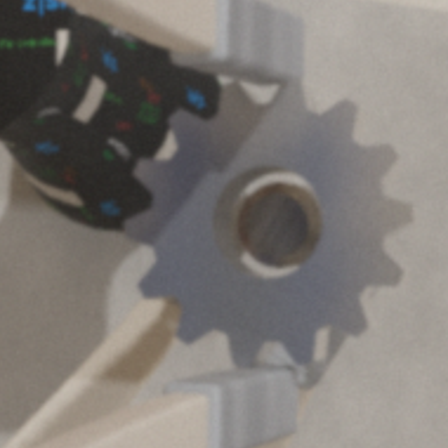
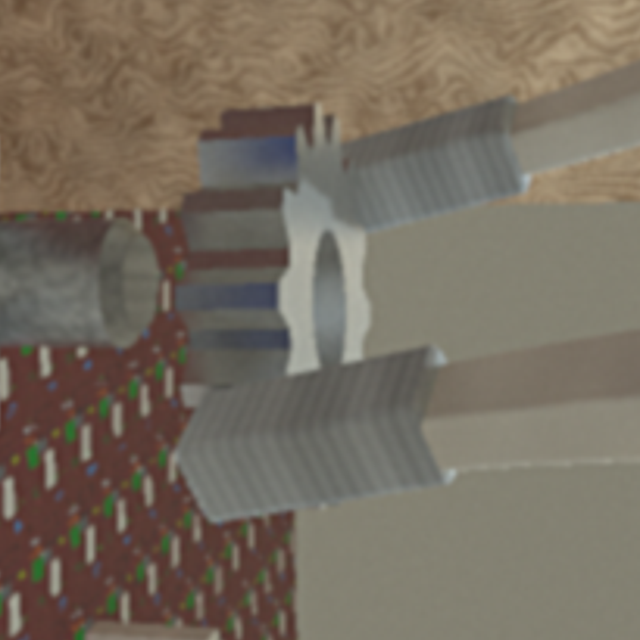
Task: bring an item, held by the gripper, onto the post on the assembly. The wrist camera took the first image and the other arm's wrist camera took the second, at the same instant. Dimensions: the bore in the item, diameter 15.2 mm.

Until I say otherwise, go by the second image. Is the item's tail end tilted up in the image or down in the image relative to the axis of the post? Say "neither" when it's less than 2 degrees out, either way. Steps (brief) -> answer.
Leading end at x=238, y=308
10 mm back along its center line: x=336, y=306
If it were straight, that would be at x=335, y=308
The difference has a component of 2.5 px up in the image
At about 10.2 px/mm, that's 2.5 / 10.2 = 0.2 mm
Its tail end leans asin(0.2 / 10) = 1° that way, so its leading end points down in the image
=> neither
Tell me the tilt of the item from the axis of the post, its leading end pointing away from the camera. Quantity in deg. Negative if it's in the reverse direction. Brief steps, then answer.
Leading end at x=238, y=308
10 mm back along its center line: x=336, y=306
If it were straight, that would be at x=335, y=308
The difference has a component of 1.1 px away from the camera
At about 2.63 px/mm, that's 1.1 / 2.63 = 0.4 mm
Its tail end leans asin(0.4 / 10) = 2° that way, so its leading end points toward the camera
=> -2
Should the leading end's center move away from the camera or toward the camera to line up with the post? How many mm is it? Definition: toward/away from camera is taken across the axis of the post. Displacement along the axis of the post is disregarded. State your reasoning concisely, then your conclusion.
The second image: leading end at x=238, y=308, post at x=141, y=283
The first image: leading end at x=281, y=225, post at x=277, y=225
Let g be the gap along the axis, d the offset away from the second image's camera, and s the offset downward in the second image
s ≈ 2.5 mm
In the second image it looks 9.7 mm out along the axis: 0.93 g + 0.38 d = 9.7
In the first image it looks 0.0 mm across the axis (down is positive): -0.86 d + 0.51 s = 0.0
Solving: g = 9.8 mm, d = 1.5 mm
=> toward, 1.5 mm
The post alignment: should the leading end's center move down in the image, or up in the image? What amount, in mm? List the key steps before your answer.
Leading end at x=238, y=308, post at x=141, y=283
Gap along the axis ≈ 9.9 mm
Pushed straight on, it lands at x=146, y=307
Its miss has a component of 24.5 px down in the image
Scale that way ≈ 9.76 px/mm
Offset = 24.5 / 9.76 = 2.5 mm
=> up, 2.5 mm
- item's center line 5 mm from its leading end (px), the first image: x=274, y=223
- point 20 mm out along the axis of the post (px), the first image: x=244, y=223
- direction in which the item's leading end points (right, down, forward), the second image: [-0.94, 0.02, 0.33]
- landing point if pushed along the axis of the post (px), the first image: x=295, y=225
